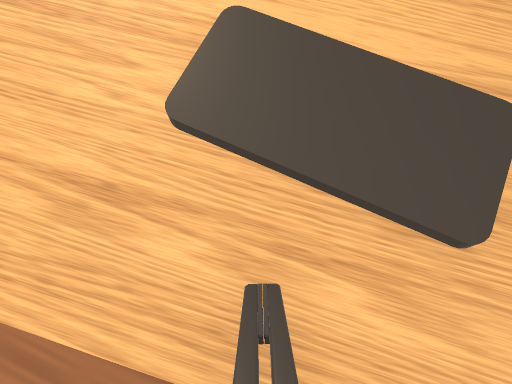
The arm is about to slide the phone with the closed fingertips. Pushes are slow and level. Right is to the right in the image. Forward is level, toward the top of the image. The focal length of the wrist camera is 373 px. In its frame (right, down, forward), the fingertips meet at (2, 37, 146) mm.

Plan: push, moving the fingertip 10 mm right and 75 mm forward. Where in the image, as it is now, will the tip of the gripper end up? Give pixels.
(284, 119)

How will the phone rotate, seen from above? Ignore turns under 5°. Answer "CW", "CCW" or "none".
CW

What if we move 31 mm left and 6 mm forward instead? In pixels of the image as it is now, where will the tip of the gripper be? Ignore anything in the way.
(183, 272)

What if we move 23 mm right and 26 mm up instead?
(334, 280)

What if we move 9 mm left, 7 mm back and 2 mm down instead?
(240, 307)
